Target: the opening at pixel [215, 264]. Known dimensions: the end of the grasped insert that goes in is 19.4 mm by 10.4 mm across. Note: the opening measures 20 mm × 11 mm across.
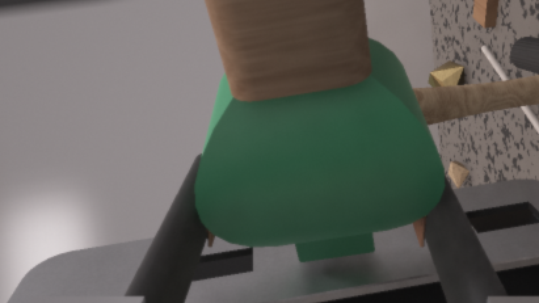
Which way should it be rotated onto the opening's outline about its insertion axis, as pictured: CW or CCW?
CCW
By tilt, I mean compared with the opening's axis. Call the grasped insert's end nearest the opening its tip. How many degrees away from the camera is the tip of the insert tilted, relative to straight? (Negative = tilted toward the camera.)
10.2°
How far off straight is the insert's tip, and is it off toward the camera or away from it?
10.2°, away from the camera
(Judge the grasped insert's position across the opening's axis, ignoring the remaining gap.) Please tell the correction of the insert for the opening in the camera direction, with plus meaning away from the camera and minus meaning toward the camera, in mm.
+6 mm
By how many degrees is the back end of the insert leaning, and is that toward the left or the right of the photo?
4.8°, toward the left.
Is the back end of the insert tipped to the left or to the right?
left
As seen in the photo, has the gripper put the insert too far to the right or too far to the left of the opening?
It has put it too far to the right.
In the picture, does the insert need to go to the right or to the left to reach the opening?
It needs to go to the left.
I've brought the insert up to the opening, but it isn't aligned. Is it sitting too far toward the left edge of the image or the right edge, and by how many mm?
The right edge, 32 mm
